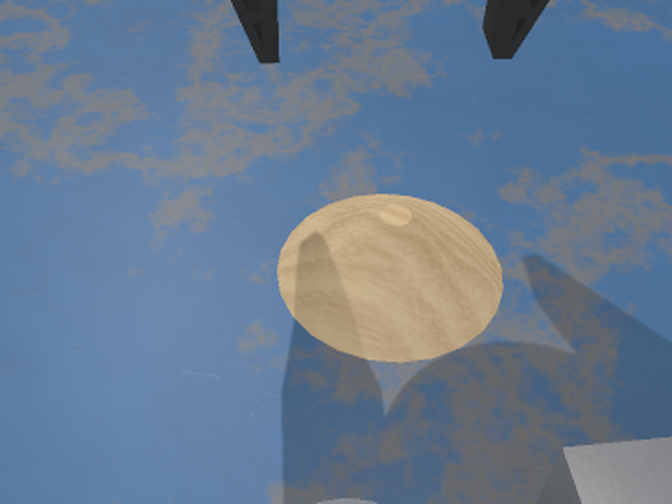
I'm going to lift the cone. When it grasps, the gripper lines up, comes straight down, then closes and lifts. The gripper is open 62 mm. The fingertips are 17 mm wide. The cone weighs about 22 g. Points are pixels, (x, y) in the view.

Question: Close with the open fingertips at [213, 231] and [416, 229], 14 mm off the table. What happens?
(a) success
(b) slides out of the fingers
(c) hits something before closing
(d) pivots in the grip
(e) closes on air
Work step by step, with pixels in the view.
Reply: Way in: a finger hits the cone at [421, 221].
Answer: c
